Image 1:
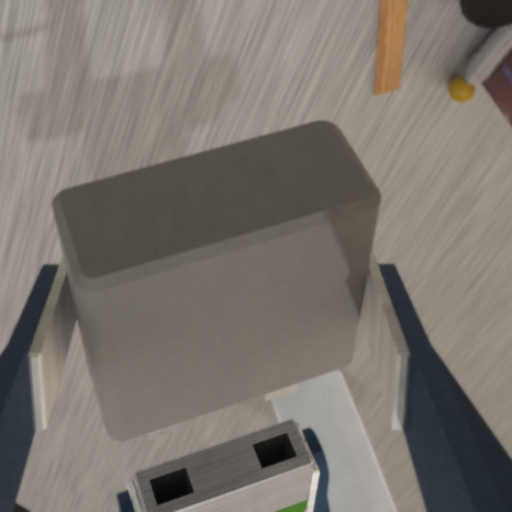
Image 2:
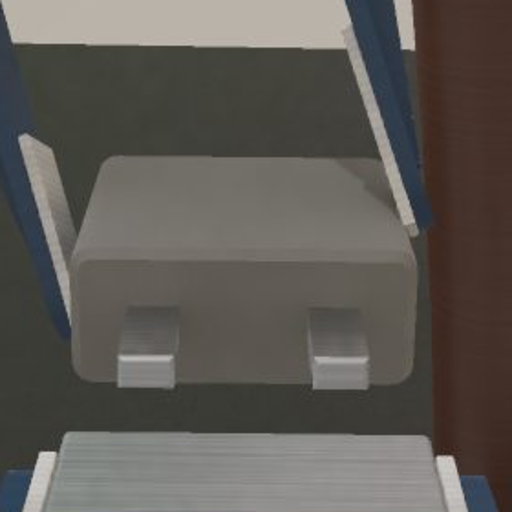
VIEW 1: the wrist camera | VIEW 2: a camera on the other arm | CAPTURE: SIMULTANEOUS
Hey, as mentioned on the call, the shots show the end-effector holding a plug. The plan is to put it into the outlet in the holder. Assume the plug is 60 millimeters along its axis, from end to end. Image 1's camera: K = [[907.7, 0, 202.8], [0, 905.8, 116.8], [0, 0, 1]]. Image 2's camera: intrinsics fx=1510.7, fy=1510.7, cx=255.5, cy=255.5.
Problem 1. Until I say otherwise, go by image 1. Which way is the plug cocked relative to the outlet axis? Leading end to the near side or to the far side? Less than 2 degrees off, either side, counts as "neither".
neither
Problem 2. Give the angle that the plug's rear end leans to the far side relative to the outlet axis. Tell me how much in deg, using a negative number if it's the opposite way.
-0.1
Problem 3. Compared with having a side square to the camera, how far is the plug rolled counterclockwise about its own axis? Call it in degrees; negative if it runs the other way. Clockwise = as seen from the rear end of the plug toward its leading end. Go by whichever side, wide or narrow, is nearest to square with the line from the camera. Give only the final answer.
18.7
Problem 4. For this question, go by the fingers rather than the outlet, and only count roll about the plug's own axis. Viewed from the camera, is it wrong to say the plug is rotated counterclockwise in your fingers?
No
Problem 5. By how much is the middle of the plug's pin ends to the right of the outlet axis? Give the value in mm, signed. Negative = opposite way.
-0.5
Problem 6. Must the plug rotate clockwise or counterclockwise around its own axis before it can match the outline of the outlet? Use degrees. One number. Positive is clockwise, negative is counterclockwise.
0.0
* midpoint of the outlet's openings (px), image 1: (223, 468)
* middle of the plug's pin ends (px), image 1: (220, 406)
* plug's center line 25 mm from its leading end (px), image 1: (219, 332)
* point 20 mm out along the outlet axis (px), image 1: (223, 421)
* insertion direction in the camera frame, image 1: [0.02, 0.71, 0.71]
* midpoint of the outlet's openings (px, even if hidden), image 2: (246, 481)
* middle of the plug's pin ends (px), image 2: (243, 374)
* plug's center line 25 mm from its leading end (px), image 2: (243, 295)
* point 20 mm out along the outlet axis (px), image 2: (247, 394)
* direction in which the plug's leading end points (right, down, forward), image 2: [0.01, 0.33, -0.94]
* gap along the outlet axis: 25.8 mm
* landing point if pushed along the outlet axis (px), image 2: (241, 482)
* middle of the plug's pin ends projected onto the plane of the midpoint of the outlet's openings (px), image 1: (221, 468)
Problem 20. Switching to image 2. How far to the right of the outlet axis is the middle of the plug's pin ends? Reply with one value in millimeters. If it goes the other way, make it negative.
-0.5
